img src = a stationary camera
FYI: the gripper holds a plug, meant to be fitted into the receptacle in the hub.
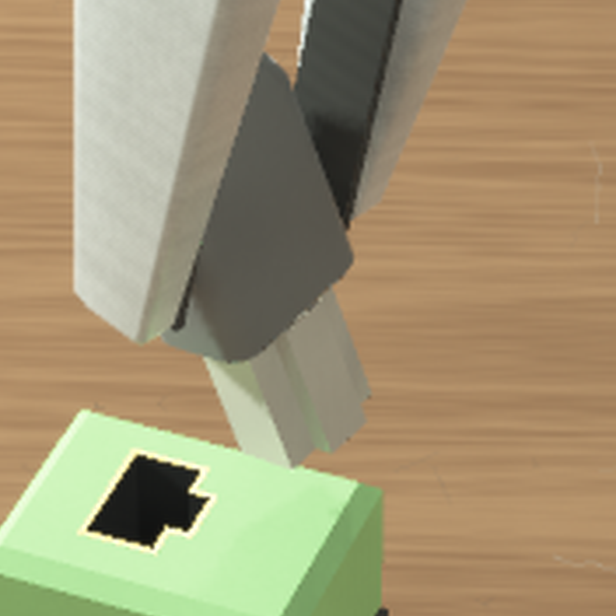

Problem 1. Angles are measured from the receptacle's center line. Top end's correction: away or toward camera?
toward
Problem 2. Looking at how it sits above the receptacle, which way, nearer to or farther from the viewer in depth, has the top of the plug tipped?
Away from the viewer
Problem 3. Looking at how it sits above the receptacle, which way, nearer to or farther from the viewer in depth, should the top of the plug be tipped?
Toward the viewer
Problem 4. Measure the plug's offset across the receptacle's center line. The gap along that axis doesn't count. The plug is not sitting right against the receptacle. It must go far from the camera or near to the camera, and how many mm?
Near to the camera, by 2.6 mm.
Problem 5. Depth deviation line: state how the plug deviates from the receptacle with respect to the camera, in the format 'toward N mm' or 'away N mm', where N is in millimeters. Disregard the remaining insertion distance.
away 2.6 mm
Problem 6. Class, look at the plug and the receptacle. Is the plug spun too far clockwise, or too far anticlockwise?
clockwise
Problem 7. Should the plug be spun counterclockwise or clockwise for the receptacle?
Counterclockwise
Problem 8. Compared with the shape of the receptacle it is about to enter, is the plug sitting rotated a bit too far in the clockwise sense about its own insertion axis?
Yes
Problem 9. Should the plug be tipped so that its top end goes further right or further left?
right
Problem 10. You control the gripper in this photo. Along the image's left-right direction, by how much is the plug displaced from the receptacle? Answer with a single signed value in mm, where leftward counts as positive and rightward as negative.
-15.4 mm
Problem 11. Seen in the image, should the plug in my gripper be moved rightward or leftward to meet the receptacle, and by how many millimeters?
Leftward, 15.4 mm
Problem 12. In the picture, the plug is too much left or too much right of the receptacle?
Too much right
